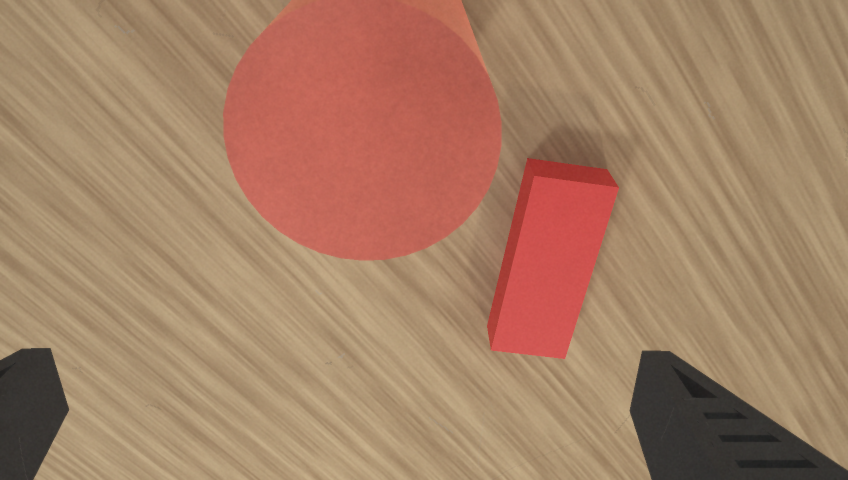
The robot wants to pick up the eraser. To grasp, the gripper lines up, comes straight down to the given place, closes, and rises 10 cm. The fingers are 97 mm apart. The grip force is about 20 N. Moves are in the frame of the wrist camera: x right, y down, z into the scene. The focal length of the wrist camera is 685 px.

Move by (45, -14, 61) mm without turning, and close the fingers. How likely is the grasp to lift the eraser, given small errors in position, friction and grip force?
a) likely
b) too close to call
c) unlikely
b

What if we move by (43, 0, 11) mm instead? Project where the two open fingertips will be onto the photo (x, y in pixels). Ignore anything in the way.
(325, 367) and (847, 369)
